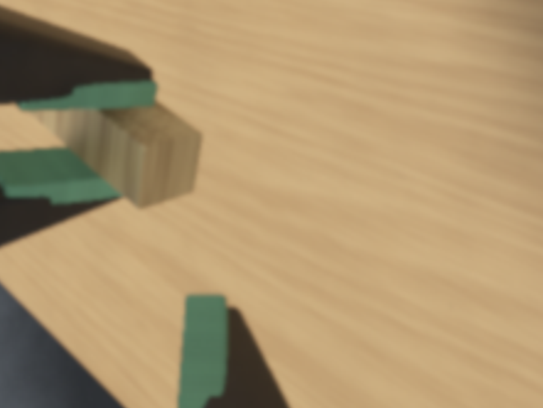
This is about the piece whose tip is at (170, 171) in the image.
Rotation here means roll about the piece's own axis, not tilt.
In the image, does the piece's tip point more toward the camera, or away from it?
Toward

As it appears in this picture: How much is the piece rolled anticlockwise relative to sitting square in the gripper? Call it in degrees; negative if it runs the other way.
8
